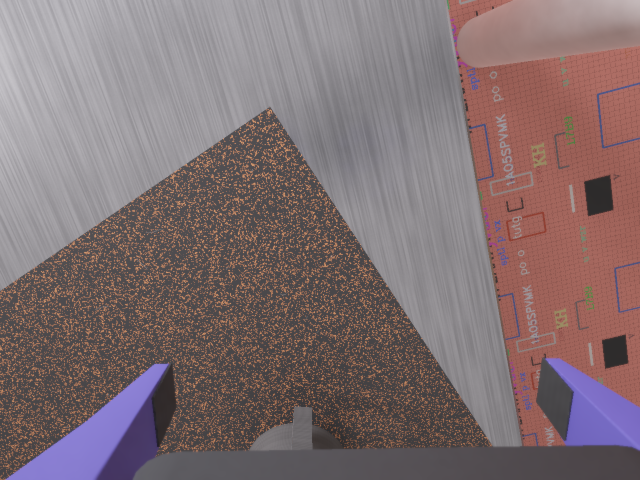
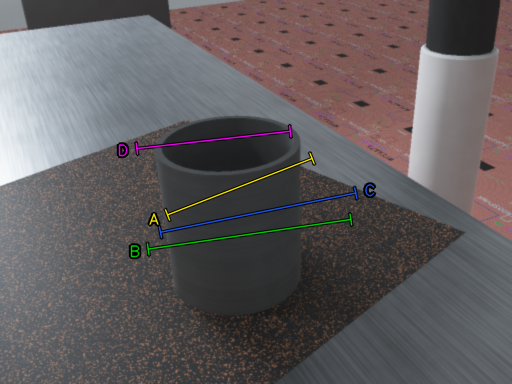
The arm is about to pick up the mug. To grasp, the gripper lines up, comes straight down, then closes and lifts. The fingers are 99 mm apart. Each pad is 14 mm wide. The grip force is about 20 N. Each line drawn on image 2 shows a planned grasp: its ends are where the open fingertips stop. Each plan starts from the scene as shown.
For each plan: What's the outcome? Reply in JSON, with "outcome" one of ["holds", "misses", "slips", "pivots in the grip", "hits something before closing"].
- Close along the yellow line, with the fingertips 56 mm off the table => {"outcome": "holds"}
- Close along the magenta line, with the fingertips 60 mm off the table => {"outcome": "holds"}
